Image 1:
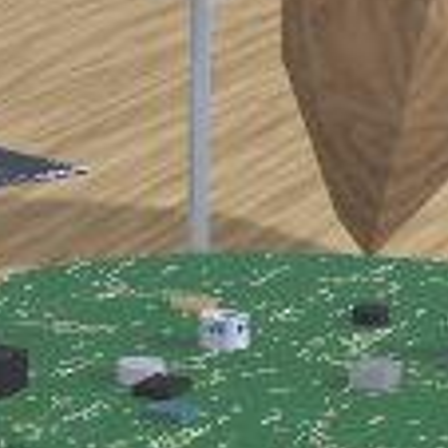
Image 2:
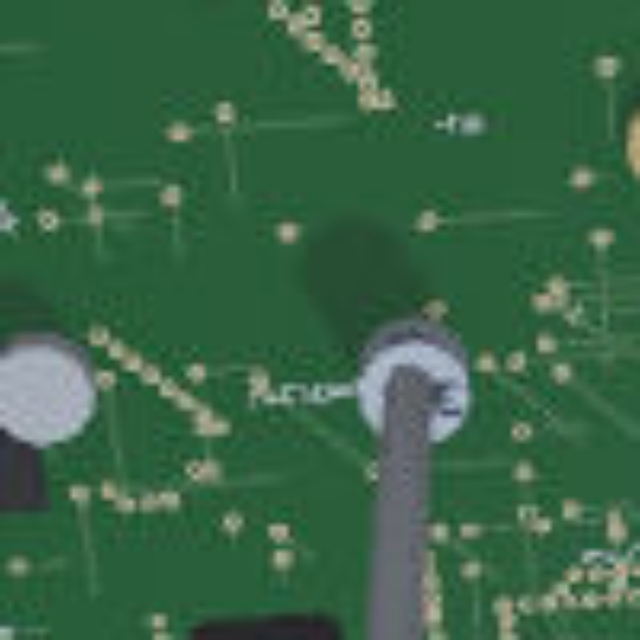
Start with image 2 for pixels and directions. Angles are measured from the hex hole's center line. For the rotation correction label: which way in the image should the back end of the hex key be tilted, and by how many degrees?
Right, 2°

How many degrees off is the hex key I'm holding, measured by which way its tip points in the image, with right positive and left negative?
2°

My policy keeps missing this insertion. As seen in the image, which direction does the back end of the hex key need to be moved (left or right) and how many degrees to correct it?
Right, 2 degrees

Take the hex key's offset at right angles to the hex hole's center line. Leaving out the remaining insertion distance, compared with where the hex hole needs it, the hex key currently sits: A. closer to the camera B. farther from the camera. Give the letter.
A

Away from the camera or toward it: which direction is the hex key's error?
Toward the camera.
